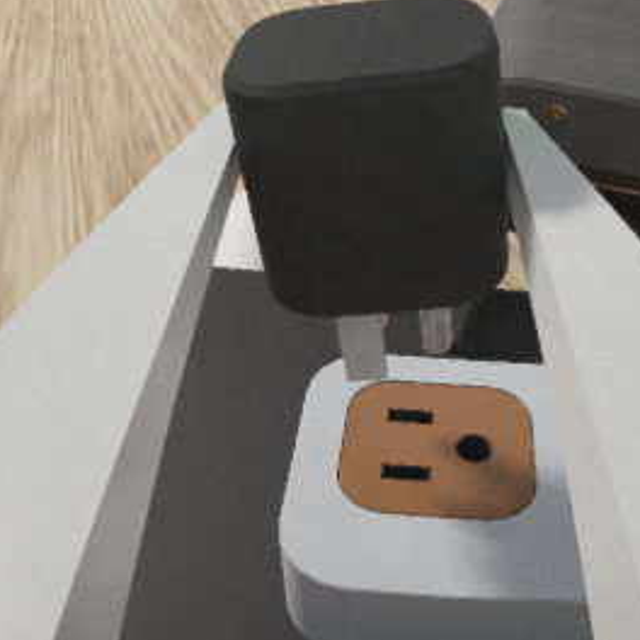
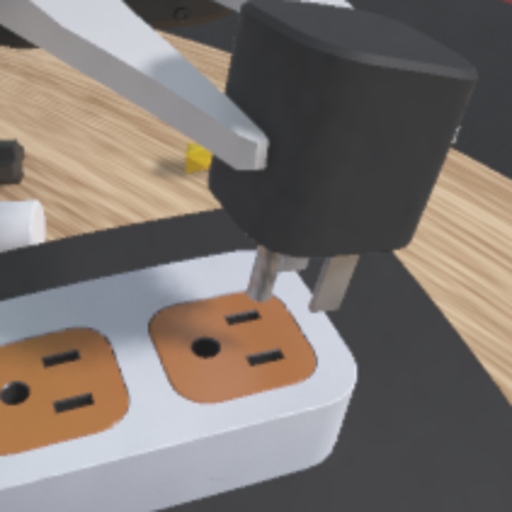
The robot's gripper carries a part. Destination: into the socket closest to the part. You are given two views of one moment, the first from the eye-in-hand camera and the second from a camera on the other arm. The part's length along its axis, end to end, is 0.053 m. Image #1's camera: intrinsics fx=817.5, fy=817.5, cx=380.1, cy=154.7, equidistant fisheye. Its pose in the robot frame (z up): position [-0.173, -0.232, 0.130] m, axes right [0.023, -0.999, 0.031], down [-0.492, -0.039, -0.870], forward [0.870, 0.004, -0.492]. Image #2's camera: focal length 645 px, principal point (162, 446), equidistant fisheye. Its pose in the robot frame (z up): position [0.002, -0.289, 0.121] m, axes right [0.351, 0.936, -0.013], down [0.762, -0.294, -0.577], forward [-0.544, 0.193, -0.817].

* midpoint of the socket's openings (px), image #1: (439, 445)
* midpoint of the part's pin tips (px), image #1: (400, 348)
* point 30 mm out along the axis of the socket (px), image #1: (455, 311)
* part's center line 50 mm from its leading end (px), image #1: (362, 56)
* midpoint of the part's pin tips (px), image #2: (284, 292)
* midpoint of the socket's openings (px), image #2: (231, 341)
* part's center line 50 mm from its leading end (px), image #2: (359, 46)
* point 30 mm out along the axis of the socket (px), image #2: (242, 226)
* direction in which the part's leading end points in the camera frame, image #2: [-0.12, 0.61, 0.78]
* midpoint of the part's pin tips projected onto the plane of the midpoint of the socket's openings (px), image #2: (274, 352)
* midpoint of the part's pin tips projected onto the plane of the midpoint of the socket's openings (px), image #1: (396, 418)
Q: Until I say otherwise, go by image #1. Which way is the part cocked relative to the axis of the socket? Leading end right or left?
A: right
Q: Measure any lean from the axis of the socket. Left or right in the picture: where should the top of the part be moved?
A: Right
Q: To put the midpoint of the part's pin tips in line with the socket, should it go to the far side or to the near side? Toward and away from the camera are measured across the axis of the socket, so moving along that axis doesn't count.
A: near side
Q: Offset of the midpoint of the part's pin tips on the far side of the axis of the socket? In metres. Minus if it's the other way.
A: 0.0054
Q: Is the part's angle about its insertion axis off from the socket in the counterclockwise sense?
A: Yes.
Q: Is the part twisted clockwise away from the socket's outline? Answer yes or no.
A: No
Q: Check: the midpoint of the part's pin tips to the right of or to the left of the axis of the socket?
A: left
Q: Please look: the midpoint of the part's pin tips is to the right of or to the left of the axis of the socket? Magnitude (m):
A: left, 0.0077 m
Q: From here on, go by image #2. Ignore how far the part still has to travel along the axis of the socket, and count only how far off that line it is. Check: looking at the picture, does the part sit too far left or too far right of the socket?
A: Too far right
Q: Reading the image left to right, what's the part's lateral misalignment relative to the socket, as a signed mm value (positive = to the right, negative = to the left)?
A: +9.3 mm
